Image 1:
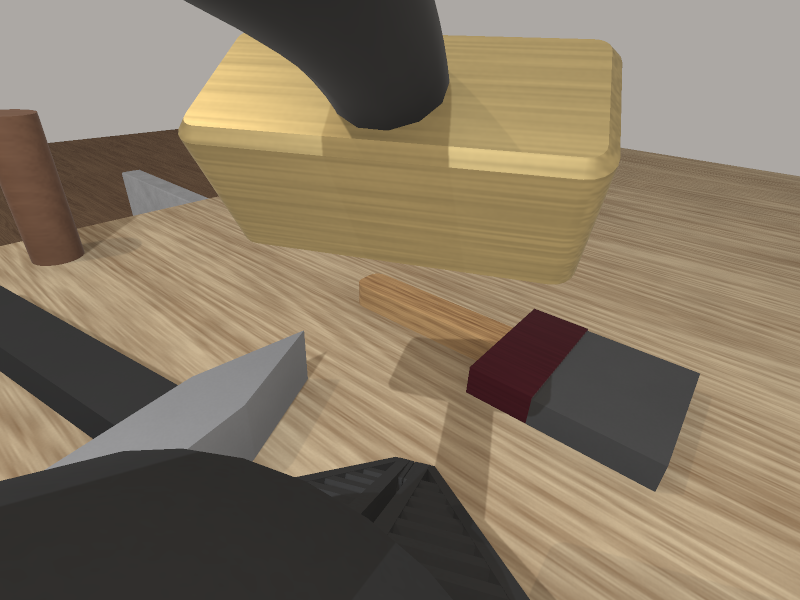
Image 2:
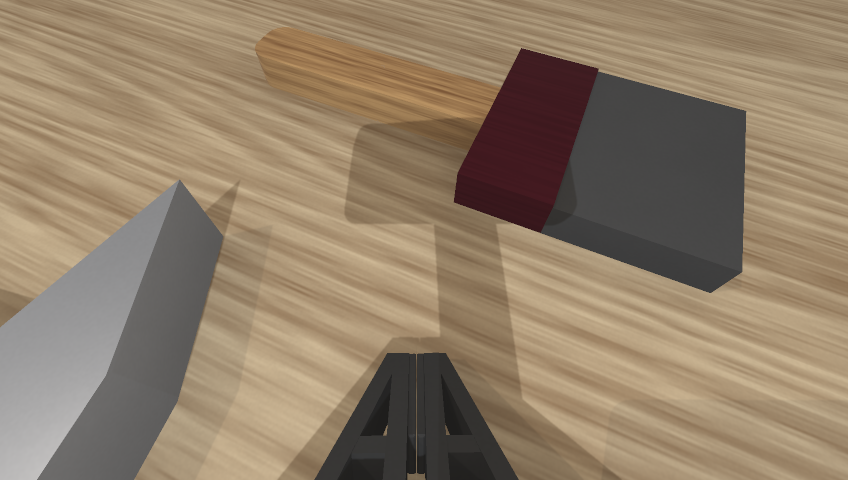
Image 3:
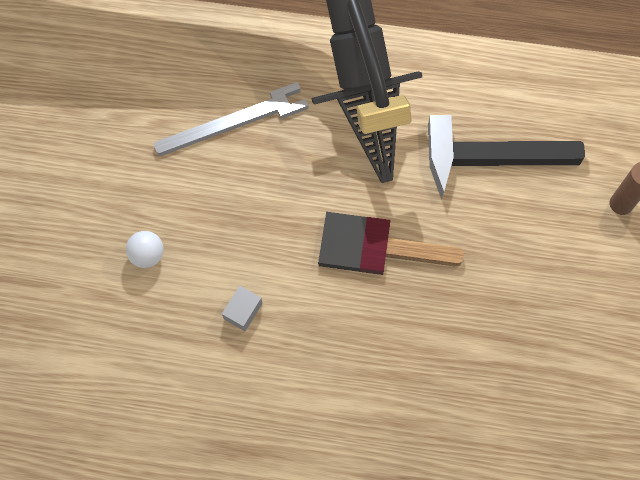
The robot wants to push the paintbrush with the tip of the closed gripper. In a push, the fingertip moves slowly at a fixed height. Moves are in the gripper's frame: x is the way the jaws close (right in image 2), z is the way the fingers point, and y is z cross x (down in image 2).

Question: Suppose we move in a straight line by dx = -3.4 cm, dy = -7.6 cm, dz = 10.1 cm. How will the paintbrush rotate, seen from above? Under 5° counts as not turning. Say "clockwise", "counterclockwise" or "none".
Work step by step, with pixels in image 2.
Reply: The push goes from (416, 369) to (326, 30).
In image 2, it goes mostly up.
The center of mass is at (522, 130). Projected to the push's height, it's at (521, 134).
The push's line passes left of the center of mass.
Pushing up, left of the center of mass, turns it clockwise.
Answer: clockwise

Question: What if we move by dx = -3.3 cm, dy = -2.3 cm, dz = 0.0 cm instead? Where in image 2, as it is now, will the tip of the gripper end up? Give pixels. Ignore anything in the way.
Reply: (249, 275)
